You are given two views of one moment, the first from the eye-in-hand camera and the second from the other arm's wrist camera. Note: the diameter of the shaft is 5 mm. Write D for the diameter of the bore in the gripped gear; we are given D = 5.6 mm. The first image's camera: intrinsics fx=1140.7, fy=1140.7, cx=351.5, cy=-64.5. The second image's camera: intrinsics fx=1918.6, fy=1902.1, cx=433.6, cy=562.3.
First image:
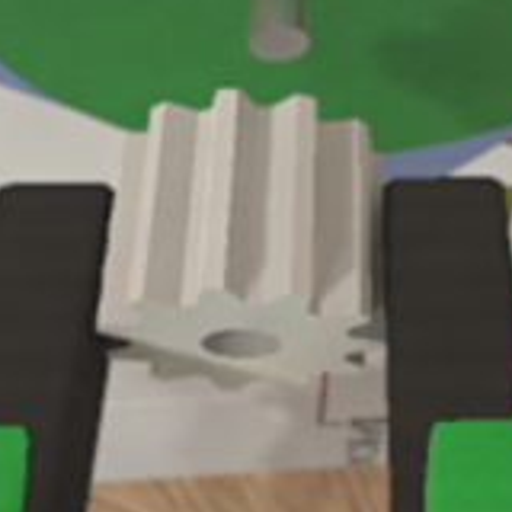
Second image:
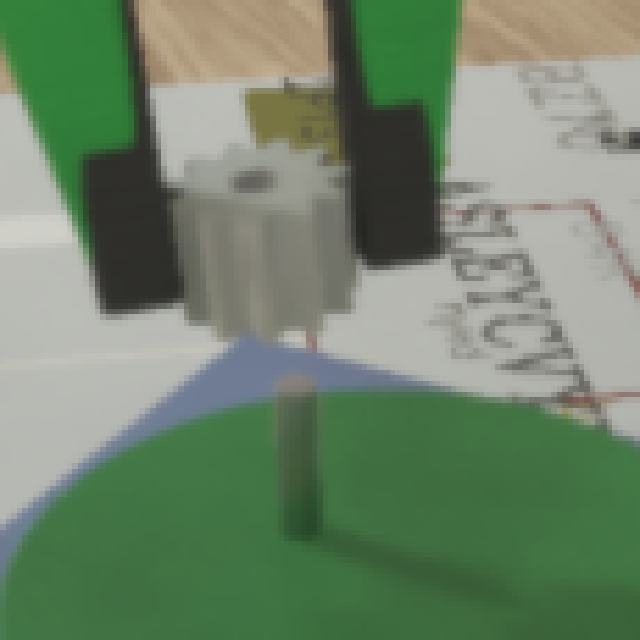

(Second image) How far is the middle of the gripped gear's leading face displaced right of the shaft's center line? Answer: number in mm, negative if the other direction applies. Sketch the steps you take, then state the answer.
Leading end at (270, 298), shaft at (296, 384)
Gap along the axis ≈ 11.0 mm
Pushed straight on, it lands at (274, 383)
Its miss has a component of 21.4 px left
Scale that way ≈ 8.82 px/mm
Offset = 21.4 / 8.82 = 2.4 mm
=> -2.4

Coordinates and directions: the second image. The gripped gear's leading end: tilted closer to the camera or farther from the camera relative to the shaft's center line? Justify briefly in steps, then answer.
If it were straight, the gripped gear would be seen about 62° from end-on
It's seen about 60° from end-on
Its back end leans 62 - 60 = 2° closer to the camera, so its leading end points farther from the camera
=> Farther

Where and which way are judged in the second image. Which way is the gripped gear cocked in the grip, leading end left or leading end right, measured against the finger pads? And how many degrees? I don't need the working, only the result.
0°

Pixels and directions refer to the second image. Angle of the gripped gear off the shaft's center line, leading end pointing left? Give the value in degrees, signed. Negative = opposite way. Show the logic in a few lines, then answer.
Leading end at (270, 298)
10 mm back along its center line: (260, 217)
If it were straight, that would be at (266, 215)
The difference has a component of 6.4 px left
At about 9.35 px/mm, that's 6.4 / 9.35 = 0.7 mm
Its back end leans asin(0.7 / 10) = 4° that way, so its leading end points right
=> -4
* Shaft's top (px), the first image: (278, 43)
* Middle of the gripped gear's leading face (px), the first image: (252, 156)
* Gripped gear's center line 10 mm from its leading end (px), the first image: (245, 283)
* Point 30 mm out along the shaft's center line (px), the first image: (293, 412)
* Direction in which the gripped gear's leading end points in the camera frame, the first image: [0.00, -0.78, 0.63]
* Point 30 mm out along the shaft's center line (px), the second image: (286, 138)
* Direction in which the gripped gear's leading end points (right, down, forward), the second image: [0.06, 0.78, 0.62]
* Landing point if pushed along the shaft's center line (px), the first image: (250, 40)
